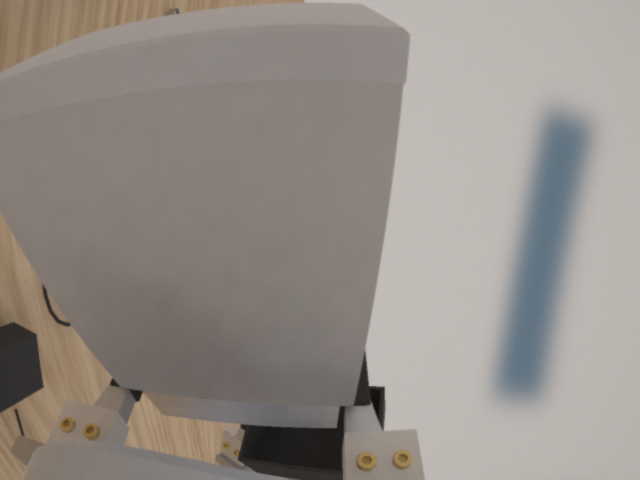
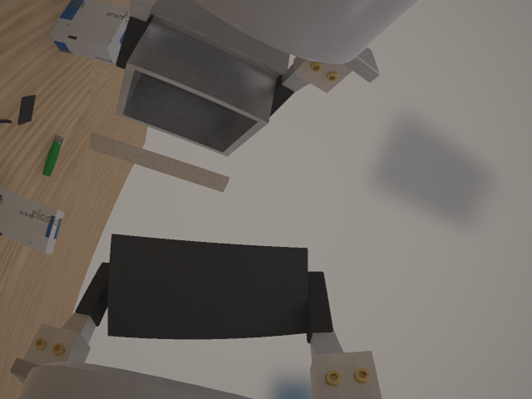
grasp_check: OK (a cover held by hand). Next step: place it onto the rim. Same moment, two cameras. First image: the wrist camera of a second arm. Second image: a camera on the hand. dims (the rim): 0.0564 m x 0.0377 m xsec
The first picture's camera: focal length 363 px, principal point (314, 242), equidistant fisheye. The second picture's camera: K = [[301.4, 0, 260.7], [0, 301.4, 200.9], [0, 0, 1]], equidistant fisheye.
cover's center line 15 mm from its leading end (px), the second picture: (201, 289)

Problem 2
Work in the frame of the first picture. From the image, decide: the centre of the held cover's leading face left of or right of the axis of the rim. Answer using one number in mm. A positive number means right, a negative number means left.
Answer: 19.1

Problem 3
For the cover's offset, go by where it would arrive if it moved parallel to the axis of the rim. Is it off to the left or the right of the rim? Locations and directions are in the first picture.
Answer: right
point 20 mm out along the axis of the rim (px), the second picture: (170, 160)
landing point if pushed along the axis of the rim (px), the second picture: (228, 133)

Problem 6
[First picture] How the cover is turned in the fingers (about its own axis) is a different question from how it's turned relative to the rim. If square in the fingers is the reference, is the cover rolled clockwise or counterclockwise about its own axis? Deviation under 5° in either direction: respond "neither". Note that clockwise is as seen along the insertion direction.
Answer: clockwise
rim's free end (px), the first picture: (252, 373)
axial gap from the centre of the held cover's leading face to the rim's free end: 48.4 mm
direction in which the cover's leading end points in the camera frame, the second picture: [0.02, -0.97, 0.24]
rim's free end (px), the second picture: (184, 116)

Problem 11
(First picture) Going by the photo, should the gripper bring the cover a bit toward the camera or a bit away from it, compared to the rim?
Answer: A bit away from the camera, 4.5 mm.

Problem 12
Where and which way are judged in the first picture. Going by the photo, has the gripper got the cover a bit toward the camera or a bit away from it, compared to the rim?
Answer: A bit toward the camera, 4.5 mm.
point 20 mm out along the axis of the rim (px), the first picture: (259, 397)
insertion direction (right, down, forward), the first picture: [-0.01, -0.76, -0.65]
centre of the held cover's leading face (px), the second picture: (202, 247)
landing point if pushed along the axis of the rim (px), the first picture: (310, 376)

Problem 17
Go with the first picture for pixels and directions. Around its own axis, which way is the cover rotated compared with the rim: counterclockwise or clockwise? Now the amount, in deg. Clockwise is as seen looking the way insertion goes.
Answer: 8° counterclockwise
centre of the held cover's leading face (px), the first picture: (312, 425)
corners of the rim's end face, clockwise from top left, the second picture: (126, 62), (268, 122), (227, 156), (115, 114)

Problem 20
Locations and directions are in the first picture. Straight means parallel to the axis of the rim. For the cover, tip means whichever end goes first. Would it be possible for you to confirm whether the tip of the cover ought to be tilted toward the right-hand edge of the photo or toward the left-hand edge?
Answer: It ought to be tilted toward the right-hand edge.

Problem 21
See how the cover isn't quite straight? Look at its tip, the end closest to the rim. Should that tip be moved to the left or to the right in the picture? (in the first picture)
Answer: Right
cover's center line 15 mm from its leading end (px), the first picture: (317, 435)
